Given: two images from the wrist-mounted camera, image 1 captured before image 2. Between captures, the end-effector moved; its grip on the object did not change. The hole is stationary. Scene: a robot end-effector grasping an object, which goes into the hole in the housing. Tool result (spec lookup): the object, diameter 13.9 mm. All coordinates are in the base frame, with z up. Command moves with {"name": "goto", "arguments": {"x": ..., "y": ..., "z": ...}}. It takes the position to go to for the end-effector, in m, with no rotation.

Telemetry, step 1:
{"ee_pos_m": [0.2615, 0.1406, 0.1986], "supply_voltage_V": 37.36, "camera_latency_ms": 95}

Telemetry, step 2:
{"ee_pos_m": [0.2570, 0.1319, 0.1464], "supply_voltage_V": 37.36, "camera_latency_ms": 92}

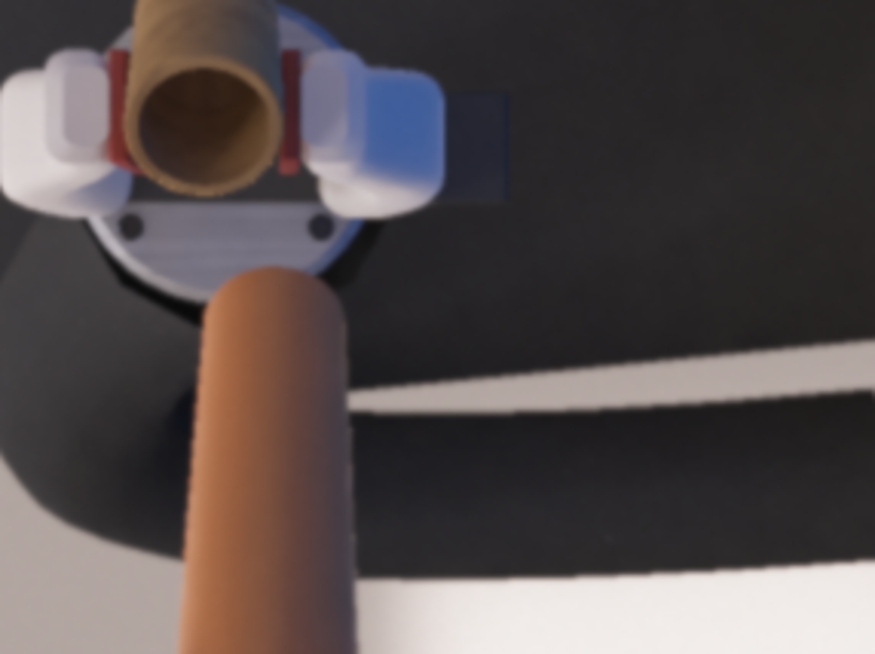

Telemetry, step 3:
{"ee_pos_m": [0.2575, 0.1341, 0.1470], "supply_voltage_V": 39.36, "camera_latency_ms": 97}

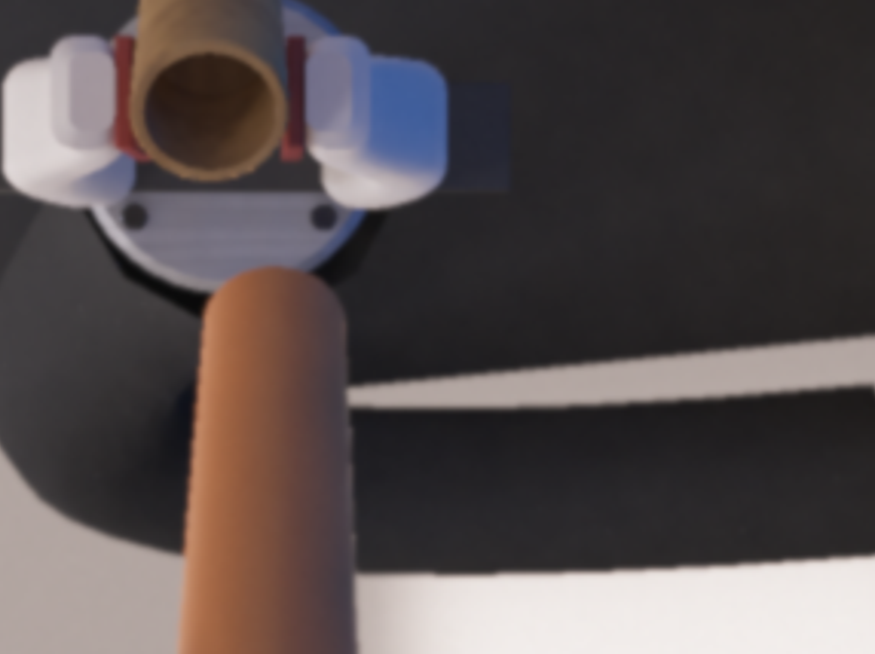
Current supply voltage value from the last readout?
39.36 V

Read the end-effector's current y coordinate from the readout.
0.1341 m

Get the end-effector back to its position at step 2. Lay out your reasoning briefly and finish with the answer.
Now at [0.2575, 0.1341, 0.1470]
Move by [-0.0005, -0.0022, -0.0006]
x: 0.2575 - 0.0005 = 0.2570
y: 0.1341 - 0.0022 = 0.1319
z: 0.1470 - 0.0006 = 0.1464
Answer: {"name": "goto", "arguments": {"x": 0.2570, "y": 0.1319, "z": 0.1464}}
